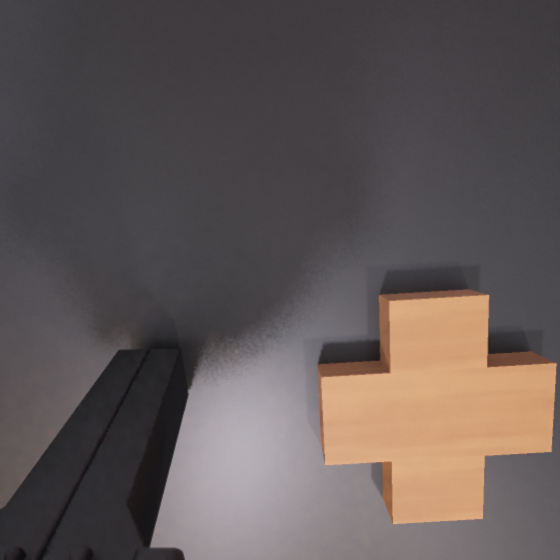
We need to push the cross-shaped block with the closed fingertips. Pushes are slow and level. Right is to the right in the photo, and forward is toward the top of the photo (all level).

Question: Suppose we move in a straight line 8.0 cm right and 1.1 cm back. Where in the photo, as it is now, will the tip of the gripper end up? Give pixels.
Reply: (398, 403)

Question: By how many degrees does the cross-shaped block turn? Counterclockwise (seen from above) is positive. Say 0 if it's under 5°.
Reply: 0

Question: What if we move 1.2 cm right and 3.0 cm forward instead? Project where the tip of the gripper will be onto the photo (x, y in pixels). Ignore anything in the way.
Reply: (187, 282)

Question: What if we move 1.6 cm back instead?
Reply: (157, 419)

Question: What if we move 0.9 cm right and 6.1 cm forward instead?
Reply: (173, 178)
